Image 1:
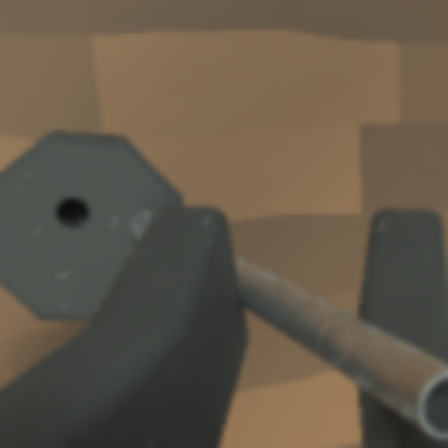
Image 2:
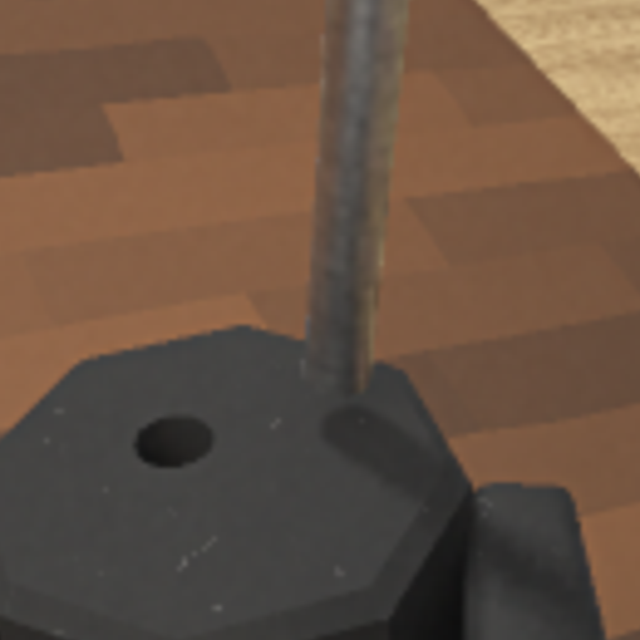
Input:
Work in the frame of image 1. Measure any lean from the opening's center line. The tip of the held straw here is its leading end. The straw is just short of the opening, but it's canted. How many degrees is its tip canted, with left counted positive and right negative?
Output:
+8°
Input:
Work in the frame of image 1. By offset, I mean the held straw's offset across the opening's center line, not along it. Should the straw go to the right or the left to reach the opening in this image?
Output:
The left
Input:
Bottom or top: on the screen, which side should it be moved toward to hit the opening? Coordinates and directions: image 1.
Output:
top
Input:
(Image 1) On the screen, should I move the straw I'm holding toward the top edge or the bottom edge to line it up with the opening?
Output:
top
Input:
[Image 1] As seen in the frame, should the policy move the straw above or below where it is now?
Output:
Above
